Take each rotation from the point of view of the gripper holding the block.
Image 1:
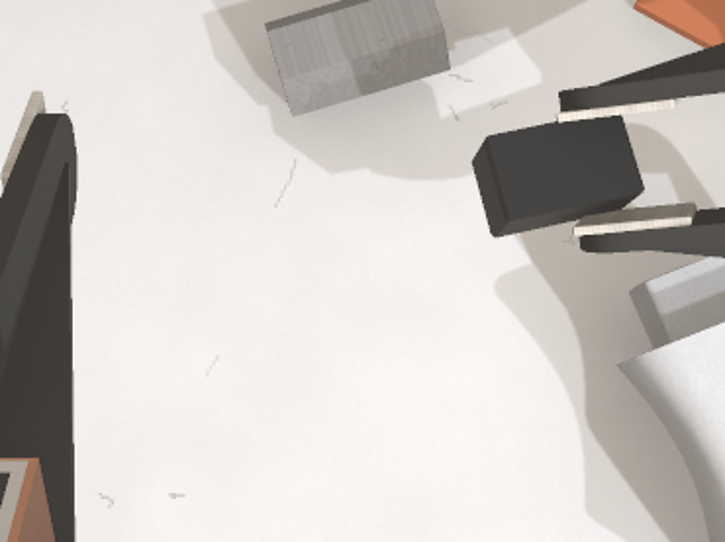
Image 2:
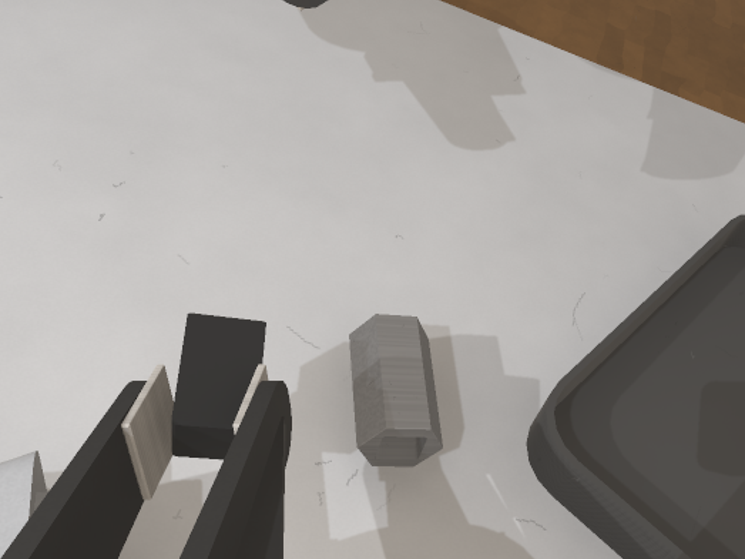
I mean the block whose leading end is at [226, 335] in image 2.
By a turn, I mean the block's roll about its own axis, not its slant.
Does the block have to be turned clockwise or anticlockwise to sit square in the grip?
anticlockwise

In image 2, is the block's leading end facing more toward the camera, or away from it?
away

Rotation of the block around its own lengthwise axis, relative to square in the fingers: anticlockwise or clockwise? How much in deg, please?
clockwise, 17.3 deg
